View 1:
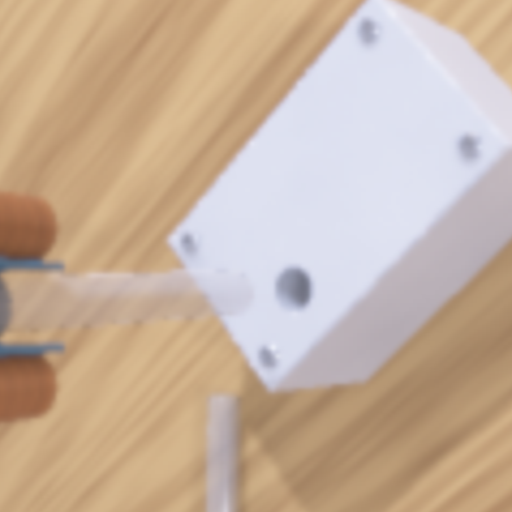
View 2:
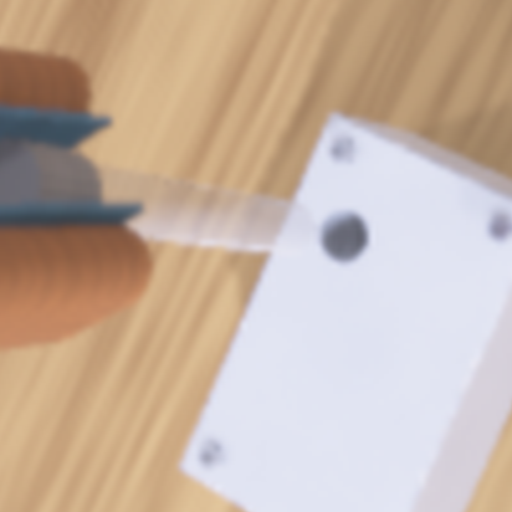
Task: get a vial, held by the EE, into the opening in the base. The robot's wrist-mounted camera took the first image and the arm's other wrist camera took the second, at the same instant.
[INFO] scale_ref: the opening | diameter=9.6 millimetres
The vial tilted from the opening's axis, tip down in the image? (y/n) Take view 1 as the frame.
no
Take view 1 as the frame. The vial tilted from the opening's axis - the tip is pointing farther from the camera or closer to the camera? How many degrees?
0°
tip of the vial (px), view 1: (238, 292)
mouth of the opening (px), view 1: (293, 289)
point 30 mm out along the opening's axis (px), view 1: (197, 286)
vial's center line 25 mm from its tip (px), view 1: (145, 297)
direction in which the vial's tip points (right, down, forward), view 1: [0.55, -0.05, 0.83]
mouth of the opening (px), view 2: (343, 236)
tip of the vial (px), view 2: (295, 228)
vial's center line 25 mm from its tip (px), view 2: (212, 216)
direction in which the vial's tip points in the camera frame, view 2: [0.35, 0.10, 0.93]
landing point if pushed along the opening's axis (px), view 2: (342, 231)
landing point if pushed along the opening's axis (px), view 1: (293, 293)
